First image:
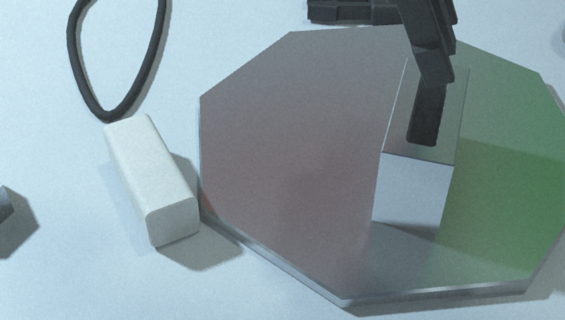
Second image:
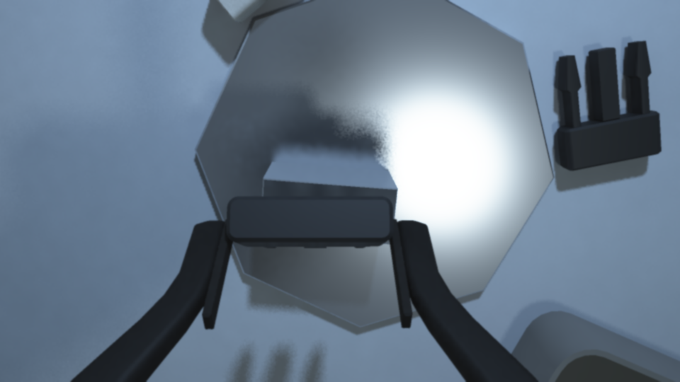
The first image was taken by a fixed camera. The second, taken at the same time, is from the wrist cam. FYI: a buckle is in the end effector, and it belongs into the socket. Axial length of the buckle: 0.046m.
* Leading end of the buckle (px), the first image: (442, 51)
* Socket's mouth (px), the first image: (428, 106)
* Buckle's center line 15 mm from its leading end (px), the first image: (428, 7)
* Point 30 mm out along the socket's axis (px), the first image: (444, 26)
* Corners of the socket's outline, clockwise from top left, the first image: (422, 69), (450, 74), (436, 148), (404, 141)
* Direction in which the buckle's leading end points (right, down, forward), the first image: [0.40, 0.70, 0.59]
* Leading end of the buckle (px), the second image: (315, 235)
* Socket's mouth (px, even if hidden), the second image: (328, 212)
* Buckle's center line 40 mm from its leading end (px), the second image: (310, 221)
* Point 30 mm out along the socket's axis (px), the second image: (328, 239)
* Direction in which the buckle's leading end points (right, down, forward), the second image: [-0.02, 0.18, 0.98]
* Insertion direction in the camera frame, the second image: [-0.02, -0.24, 0.97]
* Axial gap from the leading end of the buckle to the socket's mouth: 24.2 mm
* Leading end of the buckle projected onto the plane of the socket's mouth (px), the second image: (317, 214)
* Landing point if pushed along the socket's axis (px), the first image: (429, 115)
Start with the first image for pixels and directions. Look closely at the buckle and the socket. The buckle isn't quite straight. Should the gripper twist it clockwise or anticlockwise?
clockwise
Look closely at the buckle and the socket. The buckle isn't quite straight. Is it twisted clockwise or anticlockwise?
anticlockwise
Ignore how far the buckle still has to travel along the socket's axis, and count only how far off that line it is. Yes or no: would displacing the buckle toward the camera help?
No
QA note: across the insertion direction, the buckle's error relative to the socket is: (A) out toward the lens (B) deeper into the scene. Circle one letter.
A
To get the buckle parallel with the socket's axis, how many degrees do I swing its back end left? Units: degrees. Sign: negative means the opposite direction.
-24
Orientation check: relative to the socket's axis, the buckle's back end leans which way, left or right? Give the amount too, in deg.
Left, 24°
